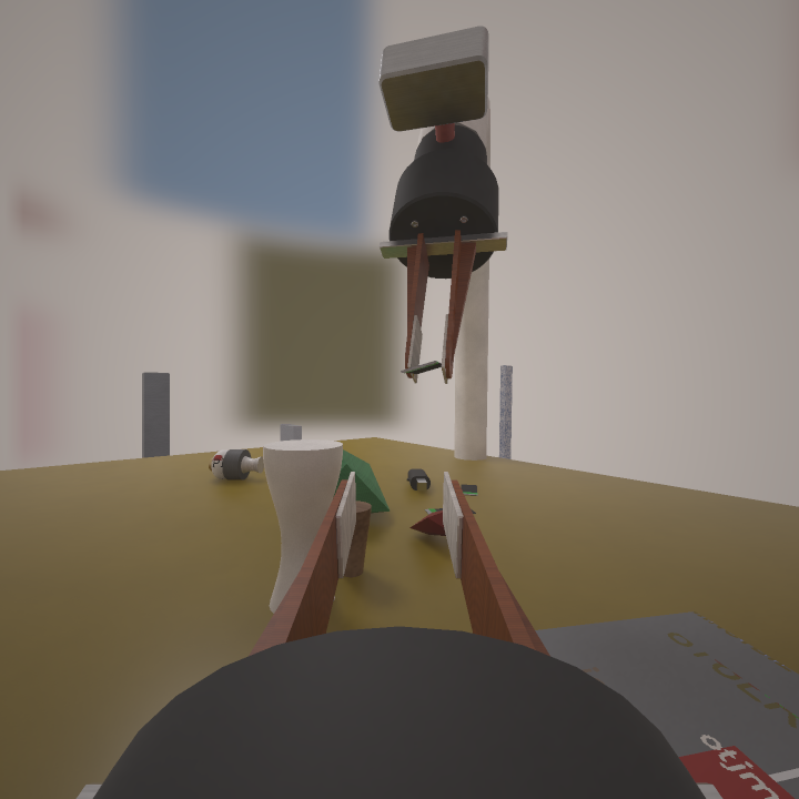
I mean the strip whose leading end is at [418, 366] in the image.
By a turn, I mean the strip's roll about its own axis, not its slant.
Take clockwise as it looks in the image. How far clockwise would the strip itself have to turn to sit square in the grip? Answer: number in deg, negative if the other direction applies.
17

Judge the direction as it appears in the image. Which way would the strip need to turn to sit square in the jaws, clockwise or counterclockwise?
Clockwise
